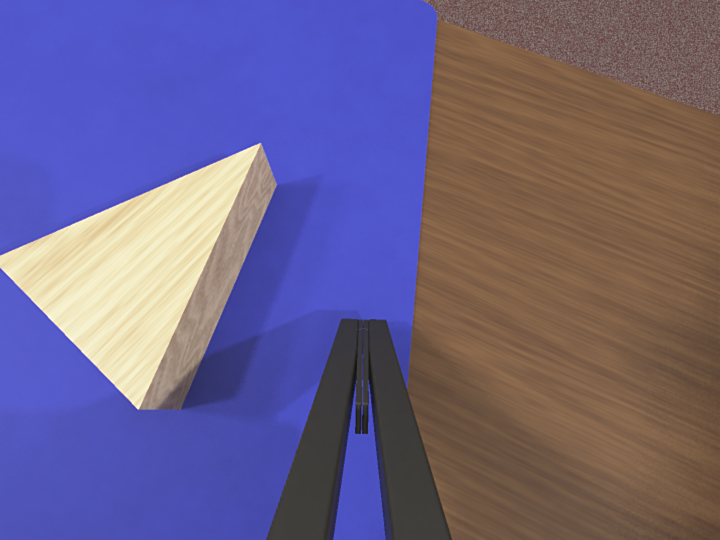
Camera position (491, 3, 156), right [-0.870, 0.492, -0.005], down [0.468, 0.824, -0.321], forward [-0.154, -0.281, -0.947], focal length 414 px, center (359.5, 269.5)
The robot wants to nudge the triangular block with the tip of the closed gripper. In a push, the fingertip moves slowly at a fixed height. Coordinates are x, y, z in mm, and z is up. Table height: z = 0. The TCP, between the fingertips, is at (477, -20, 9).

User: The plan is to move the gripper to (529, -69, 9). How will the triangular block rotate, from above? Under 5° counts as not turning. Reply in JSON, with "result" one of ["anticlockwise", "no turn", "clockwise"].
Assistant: {"result": "no turn"}
